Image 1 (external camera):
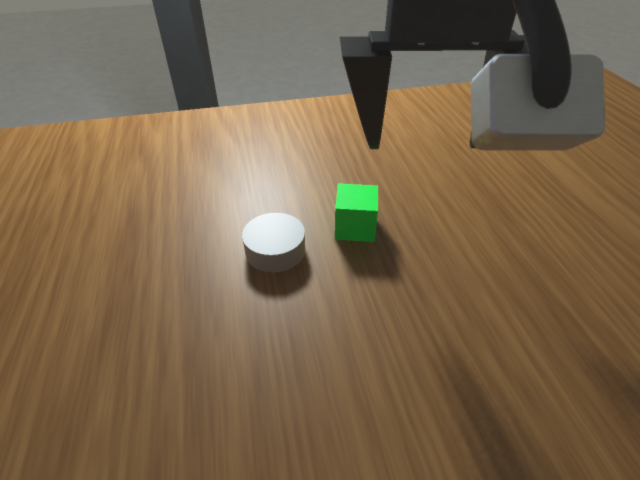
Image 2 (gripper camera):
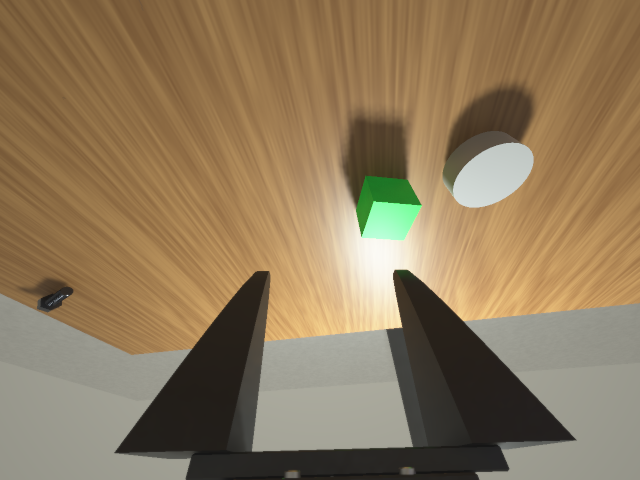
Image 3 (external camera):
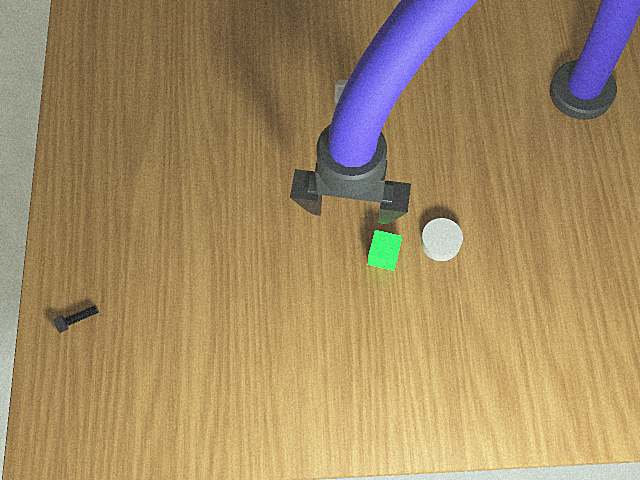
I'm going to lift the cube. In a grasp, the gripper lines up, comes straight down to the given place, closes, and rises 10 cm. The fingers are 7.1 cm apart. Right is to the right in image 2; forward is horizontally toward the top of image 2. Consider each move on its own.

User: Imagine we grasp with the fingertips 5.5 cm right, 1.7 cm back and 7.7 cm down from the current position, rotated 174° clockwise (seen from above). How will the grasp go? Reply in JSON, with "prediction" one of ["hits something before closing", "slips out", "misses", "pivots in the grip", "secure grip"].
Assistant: {"prediction": "secure grip"}

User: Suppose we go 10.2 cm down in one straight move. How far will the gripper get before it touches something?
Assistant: About 5.5 cm

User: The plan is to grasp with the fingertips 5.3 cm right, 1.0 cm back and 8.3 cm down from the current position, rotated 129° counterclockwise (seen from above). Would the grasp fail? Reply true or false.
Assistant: false
